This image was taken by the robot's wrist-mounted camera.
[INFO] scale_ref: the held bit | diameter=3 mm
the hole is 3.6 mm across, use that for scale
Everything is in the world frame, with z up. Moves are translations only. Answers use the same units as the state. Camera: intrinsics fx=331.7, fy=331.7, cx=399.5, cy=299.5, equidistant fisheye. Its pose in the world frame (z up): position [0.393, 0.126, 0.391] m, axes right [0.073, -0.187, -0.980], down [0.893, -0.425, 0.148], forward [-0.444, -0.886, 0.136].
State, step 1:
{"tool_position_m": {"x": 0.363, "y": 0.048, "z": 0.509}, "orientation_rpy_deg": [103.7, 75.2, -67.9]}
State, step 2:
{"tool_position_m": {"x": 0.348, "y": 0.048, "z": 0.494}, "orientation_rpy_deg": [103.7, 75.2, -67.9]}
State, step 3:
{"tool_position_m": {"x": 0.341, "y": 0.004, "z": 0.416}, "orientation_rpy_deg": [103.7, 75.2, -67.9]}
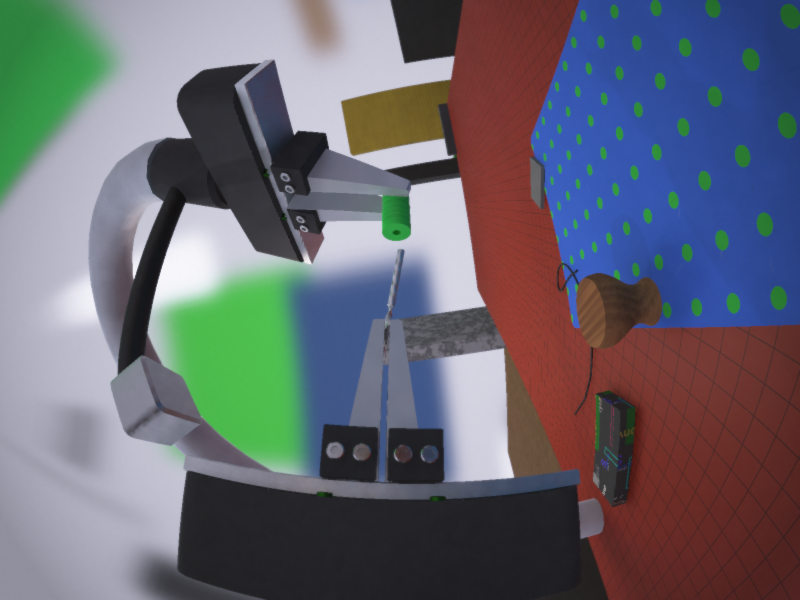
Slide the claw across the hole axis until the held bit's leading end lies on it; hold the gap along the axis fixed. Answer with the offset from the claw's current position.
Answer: {"x": 0.000, "y": -0.002, "z": 0.002}
